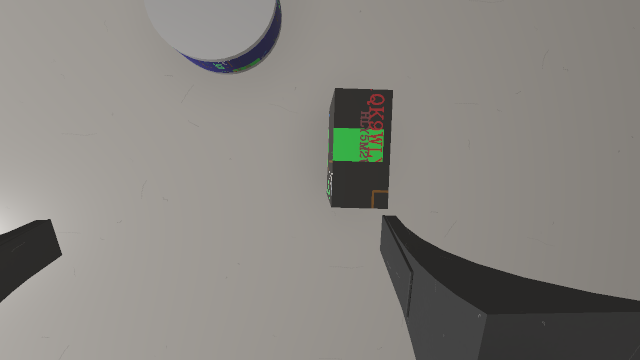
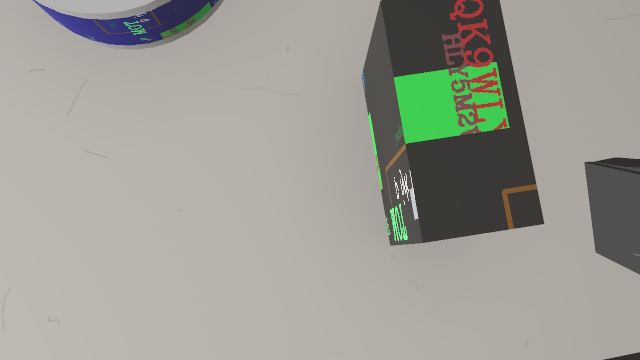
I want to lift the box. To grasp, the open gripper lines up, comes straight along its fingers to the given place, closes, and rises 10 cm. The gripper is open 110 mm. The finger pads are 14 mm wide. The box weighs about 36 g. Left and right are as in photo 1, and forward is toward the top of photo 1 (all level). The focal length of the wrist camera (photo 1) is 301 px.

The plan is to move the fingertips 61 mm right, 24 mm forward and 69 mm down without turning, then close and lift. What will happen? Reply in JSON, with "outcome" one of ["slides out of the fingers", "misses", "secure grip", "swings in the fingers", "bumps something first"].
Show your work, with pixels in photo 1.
Open fingertips: (267, 164) and (461, 162)
Their height above the table: 66 mm
Way in: clear.
The fingers overlap it by 5 mm from their tips.
Width at the pads: 32 mm
Once gripped, the pads press on it head-on.
Weight: about 36 g
Center of mass: (353, 151)
The pads can hold that.
Answer: {"outcome": "secure grip"}

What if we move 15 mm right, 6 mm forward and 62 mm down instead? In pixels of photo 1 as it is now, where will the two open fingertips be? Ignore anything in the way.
(181, 197) and (383, 195)

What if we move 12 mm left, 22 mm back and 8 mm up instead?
(2, 311) and (349, 305)
